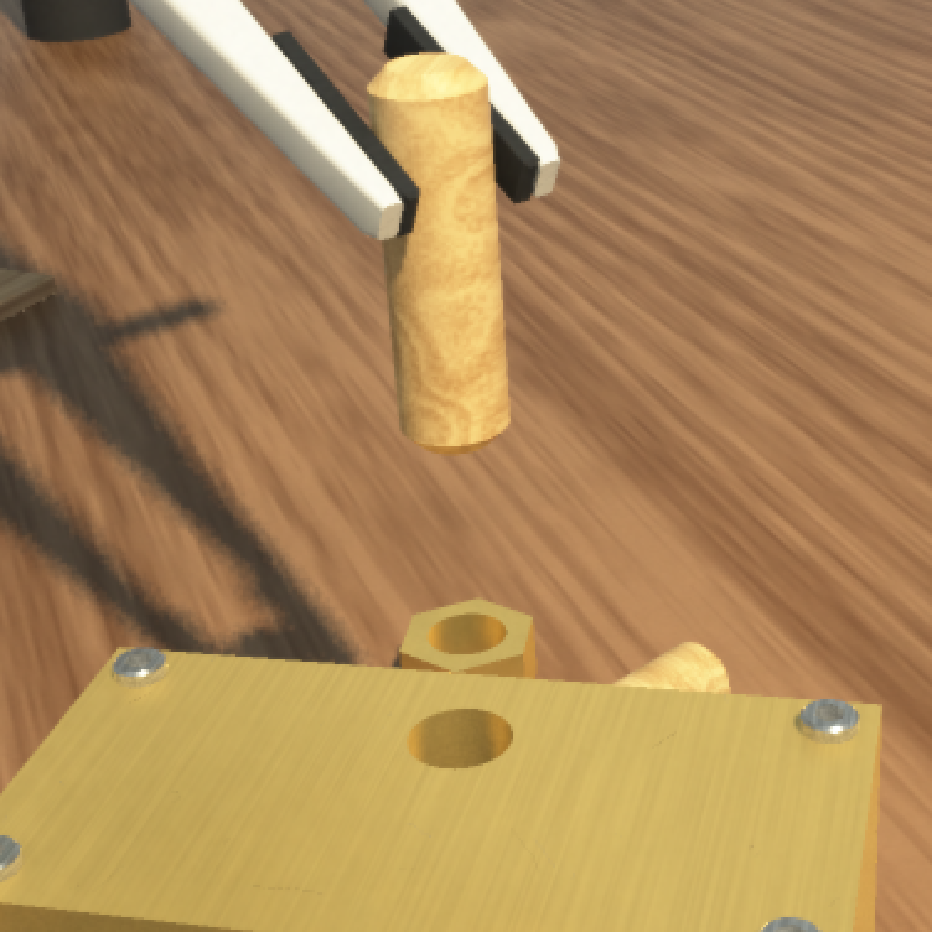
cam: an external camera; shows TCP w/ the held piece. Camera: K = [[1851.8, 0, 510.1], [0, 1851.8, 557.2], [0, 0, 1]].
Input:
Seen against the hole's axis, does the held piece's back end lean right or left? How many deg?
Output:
0.5 degrees right

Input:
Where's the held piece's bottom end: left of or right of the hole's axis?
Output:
right

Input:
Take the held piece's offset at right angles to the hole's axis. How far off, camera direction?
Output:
2.8 mm too far from the camera.

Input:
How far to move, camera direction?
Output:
2.8 mm toward the camera.

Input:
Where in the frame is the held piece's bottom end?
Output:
(456, 438)

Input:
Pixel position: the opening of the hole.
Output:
(459, 738)

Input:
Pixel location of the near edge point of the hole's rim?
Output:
(462, 768)

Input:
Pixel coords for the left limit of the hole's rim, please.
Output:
(406, 743)

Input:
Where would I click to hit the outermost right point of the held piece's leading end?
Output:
(493, 435)

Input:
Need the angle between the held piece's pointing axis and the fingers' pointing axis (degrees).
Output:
64.6

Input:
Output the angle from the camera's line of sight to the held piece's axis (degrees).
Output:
64.5

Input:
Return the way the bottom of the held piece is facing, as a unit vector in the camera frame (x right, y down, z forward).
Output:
[0.06, 0.87, 0.49]

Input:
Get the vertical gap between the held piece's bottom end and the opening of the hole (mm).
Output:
36.5

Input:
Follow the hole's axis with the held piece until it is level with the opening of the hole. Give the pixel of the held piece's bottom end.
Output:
(481, 722)

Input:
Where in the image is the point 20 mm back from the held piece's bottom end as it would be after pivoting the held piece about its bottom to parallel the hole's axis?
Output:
(440, 260)

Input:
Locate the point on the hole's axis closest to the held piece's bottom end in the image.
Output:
(432, 451)

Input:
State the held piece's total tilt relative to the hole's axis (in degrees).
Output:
1.0
